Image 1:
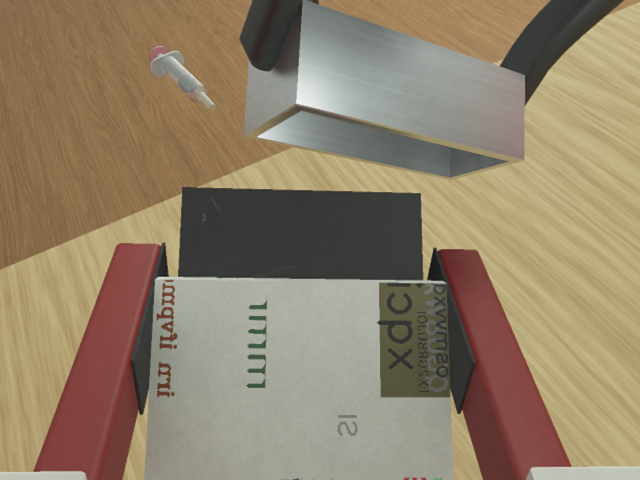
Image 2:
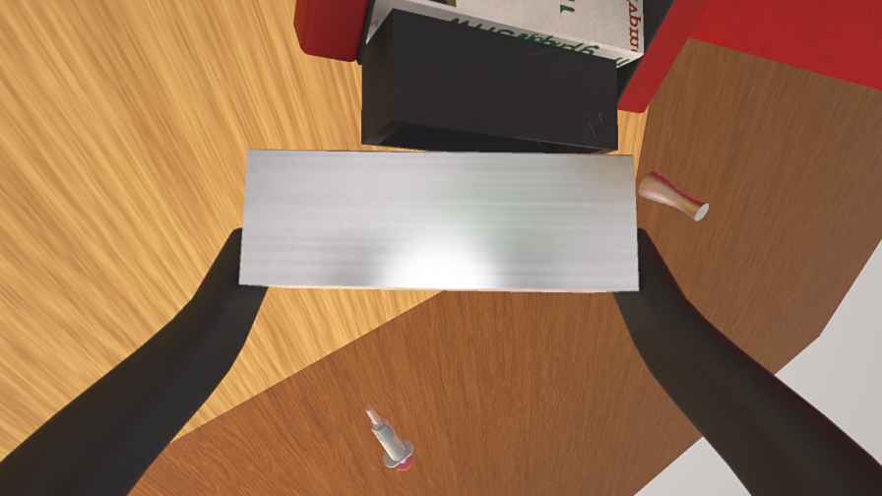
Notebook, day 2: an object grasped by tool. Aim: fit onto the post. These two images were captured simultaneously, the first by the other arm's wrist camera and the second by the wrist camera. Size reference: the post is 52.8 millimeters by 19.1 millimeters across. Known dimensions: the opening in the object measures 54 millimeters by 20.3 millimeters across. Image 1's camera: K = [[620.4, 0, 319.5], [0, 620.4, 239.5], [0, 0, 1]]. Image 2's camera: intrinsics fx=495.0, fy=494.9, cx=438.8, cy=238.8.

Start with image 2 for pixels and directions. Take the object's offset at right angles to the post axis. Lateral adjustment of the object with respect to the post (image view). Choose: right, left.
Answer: Right
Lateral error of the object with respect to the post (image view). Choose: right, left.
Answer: Left
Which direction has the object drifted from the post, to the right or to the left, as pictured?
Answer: It has drifted to the left.
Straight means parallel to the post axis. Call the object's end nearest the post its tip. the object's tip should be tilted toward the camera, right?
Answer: yes
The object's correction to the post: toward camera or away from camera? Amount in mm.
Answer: Away from camera, 19.8 mm.
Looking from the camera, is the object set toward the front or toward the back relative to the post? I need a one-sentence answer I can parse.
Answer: It is set toward the front.
